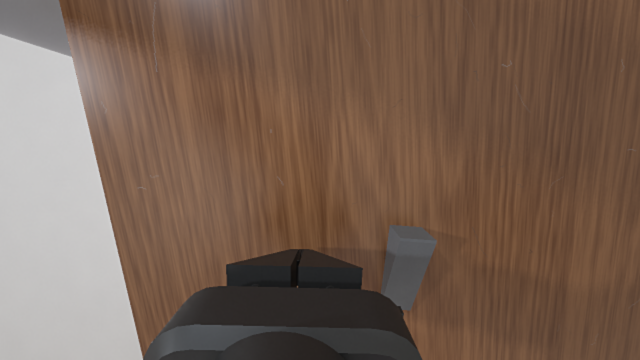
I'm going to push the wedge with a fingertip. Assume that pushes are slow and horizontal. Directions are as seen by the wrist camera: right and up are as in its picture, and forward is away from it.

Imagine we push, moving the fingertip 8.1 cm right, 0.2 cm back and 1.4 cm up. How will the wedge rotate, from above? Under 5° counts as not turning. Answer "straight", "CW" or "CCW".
CW

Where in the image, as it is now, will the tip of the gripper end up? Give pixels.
(420, 241)

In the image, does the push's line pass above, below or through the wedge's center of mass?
Above it

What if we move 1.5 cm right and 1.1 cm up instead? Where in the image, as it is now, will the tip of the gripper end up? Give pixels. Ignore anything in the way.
(322, 244)

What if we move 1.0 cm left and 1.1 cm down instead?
(286, 277)
